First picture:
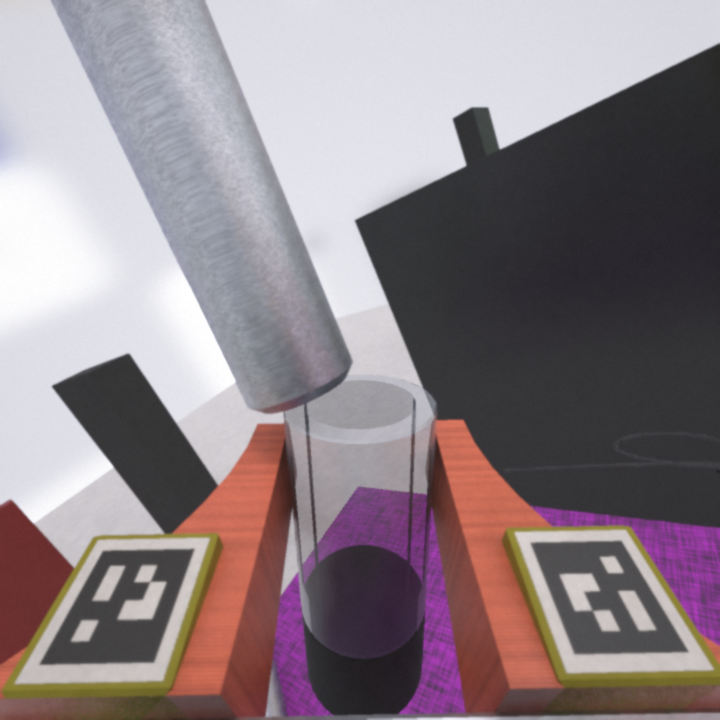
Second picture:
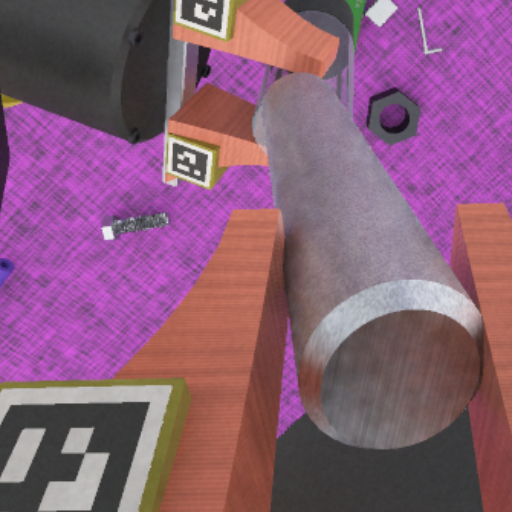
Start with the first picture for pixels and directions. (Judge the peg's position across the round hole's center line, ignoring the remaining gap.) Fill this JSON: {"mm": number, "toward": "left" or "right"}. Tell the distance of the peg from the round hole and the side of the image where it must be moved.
{"mm": 10.2, "toward": "right"}

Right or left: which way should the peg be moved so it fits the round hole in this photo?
right

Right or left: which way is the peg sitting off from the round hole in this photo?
left

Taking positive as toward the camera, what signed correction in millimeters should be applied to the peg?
-1.5 mm

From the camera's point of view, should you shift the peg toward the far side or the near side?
The far side

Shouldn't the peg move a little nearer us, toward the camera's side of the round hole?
No

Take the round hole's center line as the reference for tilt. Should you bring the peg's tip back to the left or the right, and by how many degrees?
The left, 20°

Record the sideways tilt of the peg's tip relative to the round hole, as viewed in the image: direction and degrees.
Right, 20°

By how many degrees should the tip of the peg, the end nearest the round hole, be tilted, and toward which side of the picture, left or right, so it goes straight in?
20° to the left

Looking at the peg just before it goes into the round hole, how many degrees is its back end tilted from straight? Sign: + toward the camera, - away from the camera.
-9°
